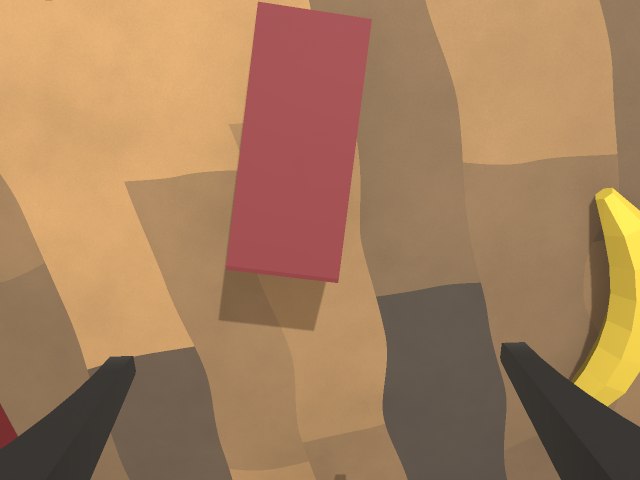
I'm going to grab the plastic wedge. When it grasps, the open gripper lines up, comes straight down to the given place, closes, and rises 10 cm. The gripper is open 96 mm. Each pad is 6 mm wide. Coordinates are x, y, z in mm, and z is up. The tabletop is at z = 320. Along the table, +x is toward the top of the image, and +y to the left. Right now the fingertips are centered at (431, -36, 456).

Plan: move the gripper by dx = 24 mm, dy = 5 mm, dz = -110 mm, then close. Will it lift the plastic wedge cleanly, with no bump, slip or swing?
No.

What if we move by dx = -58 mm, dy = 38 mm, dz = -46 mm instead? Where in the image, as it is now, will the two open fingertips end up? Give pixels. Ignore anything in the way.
(92, 423) and (343, 414)

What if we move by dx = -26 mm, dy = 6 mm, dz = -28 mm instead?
(153, 381) and (444, 371)

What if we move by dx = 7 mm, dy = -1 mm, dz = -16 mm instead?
(150, 309) and (487, 298)
